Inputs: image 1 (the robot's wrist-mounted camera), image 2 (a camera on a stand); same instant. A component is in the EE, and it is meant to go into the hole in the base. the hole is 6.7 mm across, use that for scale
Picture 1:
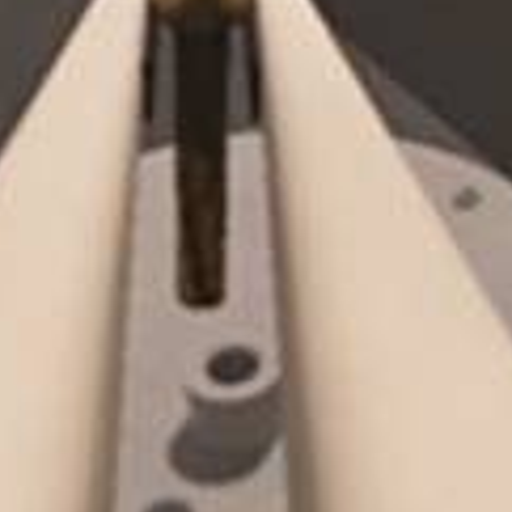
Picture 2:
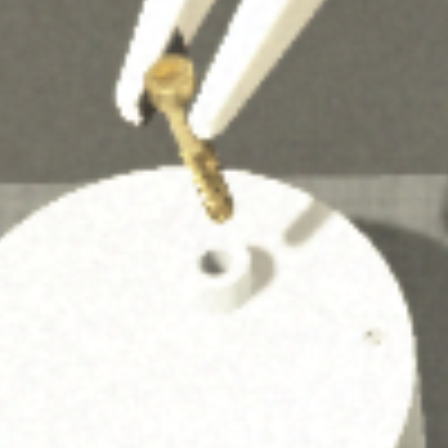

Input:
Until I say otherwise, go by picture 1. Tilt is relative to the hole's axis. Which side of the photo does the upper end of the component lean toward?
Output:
The right.
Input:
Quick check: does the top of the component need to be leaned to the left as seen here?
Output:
Yes.
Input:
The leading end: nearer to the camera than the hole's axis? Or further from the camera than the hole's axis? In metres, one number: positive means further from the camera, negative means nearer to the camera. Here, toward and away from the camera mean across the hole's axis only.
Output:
-0.0024
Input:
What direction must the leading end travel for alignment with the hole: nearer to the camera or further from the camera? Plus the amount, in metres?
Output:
Further, 0.0024 m
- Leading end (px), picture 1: (201, 296)
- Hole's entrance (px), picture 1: (231, 364)
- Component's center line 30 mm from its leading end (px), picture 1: (201, 78)
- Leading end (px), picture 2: (221, 211)
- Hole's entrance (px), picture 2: (215, 260)
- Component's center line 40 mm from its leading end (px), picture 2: (171, 84)
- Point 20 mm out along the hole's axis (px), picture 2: (204, 203)
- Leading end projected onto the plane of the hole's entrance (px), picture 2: (229, 252)
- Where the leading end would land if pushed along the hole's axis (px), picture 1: (217, 379)
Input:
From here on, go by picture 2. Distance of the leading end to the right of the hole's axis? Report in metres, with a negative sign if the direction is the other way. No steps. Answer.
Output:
+0.0029
